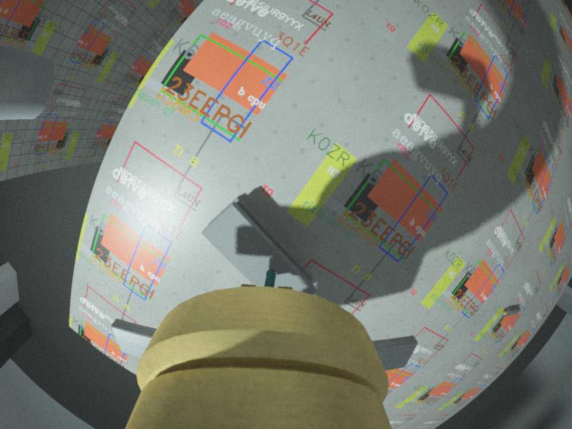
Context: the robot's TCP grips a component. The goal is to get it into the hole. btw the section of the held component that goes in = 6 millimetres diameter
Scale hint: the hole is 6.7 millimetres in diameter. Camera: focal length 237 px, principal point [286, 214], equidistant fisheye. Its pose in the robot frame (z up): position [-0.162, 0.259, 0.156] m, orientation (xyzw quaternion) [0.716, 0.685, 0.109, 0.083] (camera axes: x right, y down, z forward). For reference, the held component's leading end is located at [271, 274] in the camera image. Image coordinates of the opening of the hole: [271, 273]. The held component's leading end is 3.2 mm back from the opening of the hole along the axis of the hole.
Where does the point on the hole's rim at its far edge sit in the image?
[271, 278]

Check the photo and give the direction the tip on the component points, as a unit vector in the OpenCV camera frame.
[0.06, -0.39, 0.92]

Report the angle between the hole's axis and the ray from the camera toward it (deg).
30 deg

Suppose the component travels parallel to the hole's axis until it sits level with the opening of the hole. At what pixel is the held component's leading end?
[271, 272]

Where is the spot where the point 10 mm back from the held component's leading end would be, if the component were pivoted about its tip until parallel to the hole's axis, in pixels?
[271, 283]

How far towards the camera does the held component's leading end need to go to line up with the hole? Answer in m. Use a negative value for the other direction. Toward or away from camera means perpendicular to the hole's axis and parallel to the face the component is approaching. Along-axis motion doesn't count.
-0.0013

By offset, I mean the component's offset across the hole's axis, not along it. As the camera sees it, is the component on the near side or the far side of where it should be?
the near side

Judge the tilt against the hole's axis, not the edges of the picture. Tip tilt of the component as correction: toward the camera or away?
As correction, the tip should be tilted 8° away from the camera.

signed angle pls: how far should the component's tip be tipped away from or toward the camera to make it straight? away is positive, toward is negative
+8°

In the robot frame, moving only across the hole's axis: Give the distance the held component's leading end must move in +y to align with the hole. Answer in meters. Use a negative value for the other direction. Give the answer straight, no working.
-0.0001

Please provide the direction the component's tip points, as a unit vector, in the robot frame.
[-0.13, 0.11, -0.99]

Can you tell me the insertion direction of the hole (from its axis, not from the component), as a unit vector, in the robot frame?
[0.00, 0.00, -1.00]

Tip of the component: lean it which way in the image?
Left

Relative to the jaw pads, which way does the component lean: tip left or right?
Right
